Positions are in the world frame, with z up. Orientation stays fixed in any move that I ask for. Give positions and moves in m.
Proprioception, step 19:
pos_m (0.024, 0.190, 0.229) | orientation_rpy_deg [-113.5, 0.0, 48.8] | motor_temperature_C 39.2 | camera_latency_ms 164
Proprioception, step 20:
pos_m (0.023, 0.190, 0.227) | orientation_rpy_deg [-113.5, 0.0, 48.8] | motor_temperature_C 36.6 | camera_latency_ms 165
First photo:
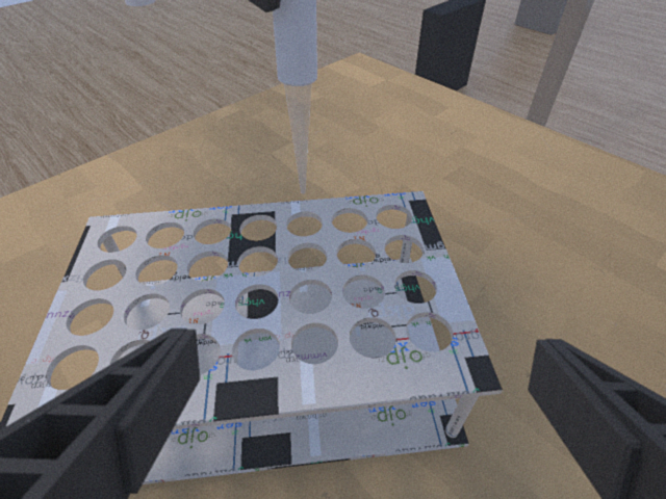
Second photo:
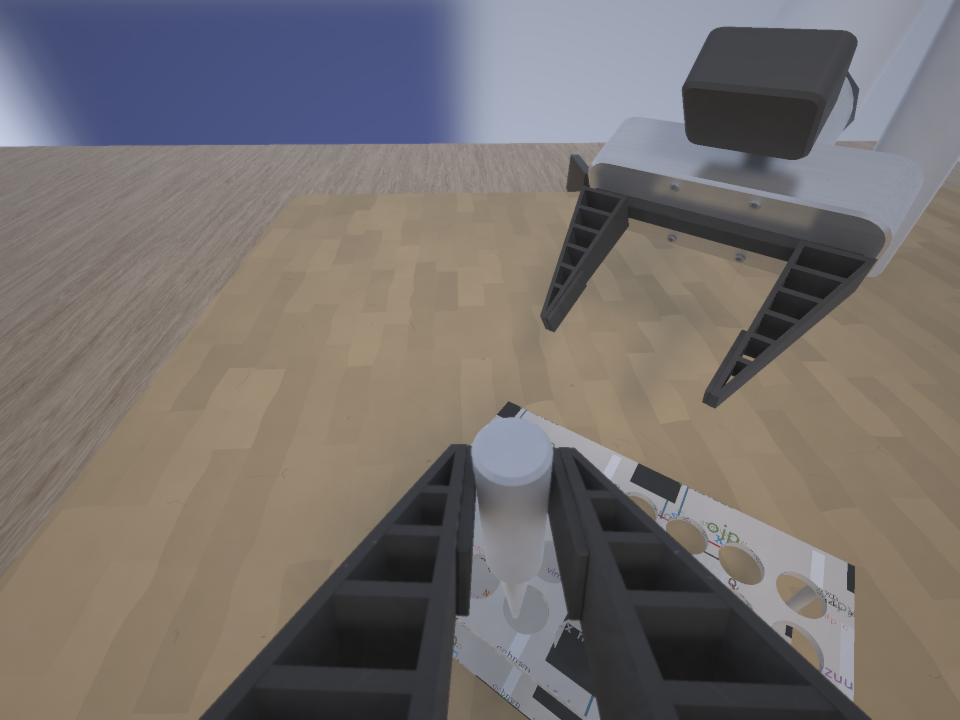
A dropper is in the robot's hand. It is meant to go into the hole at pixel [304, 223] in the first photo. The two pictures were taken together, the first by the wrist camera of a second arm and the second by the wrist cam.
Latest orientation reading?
[-113.5, 0.0, 48.8]
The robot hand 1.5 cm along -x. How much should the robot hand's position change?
(-0.015, 0.000, 0.000)
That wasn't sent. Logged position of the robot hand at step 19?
(0.024, 0.190, 0.229)
